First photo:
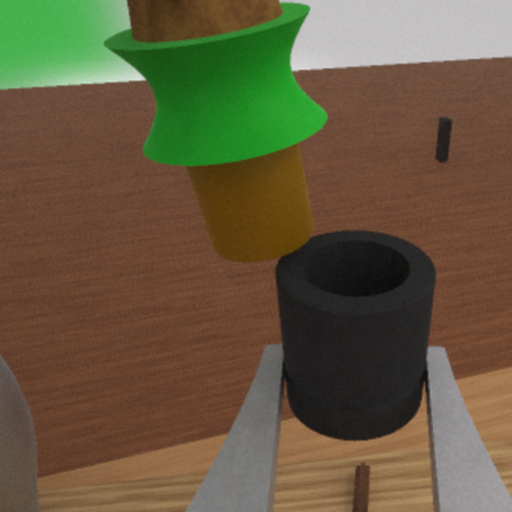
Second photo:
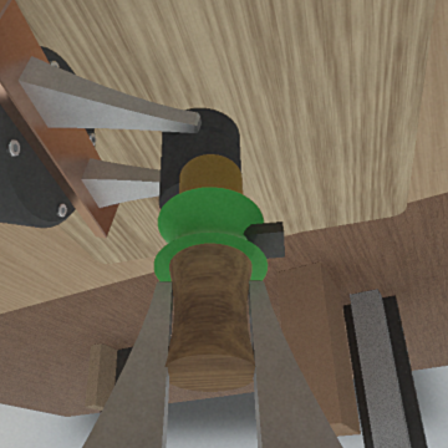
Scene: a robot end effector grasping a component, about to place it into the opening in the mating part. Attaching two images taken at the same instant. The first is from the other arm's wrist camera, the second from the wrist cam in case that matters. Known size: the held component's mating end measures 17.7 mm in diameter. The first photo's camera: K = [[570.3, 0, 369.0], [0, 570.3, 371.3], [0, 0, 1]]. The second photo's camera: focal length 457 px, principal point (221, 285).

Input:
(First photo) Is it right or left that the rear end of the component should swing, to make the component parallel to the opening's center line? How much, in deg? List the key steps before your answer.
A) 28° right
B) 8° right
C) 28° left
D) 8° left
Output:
Leading end at (263, 237)
30 mm back along its center line: (212, 39)
If it were straight, that would be at (242, 38)
The difference has a component of 30.4 px left
At about 7.43 px/mm, that's 30.4 / 7.43 = 4.1 mm
Its rear end leans asin(4.1 / 30) = 8° that way, so its leading end points right
=> B
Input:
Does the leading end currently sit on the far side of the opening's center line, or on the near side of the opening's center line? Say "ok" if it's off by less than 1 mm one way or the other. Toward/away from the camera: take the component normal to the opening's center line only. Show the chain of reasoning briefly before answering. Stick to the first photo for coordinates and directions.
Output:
The first photo: leading end at (263, 237), opening at (356, 266)
The second photo: leading end at (211, 177), opening at (201, 205)
Let g be the gap along the axis, d the offset away from the first photo's camera, and s the offset to the right in the first photo
s ≈ -15.2 mm
In the first photo it looks 4.7 mm out along the axis: 0.86 g + 0.51 d + 0.05 s = 4.7
In the second photo it looks 2.9 mm across the axis (right is positive): 0.97 d + 0.26 s = 2.9
Solving: g = 2.2 mm, d = 7.1 mm
=> far side
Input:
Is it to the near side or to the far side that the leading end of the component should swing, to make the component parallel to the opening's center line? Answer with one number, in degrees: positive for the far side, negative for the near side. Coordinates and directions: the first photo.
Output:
1
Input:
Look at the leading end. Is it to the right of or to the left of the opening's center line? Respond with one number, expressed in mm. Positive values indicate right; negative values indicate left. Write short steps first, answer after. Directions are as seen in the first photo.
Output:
Leading end at (263, 237), opening at (356, 266)
Gap along the axis ≈ 2.1 mm
Pushed straight in, it lands at (265, 248)
Its miss has a component of 90.0 px left
Scale that way ≈ 5.9 px/mm
Offset = 90.0 / 5.9 = 15.3 mm
=> -15.3
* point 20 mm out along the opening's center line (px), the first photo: (357, 144)
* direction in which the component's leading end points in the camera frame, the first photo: [0.11, 0.75, 0.65]
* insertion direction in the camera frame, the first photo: [-0.02, 0.75, 0.66]
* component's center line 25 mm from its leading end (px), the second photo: (210, 247)
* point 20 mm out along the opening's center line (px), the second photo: (200, 261)
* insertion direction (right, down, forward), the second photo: [-0.02, -0.90, 0.43]
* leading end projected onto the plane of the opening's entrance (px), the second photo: (211, 171)
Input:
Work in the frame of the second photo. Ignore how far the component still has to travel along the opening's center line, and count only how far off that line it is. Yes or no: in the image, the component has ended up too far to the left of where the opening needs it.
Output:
No
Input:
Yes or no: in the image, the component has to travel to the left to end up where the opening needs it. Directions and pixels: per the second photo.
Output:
Yes
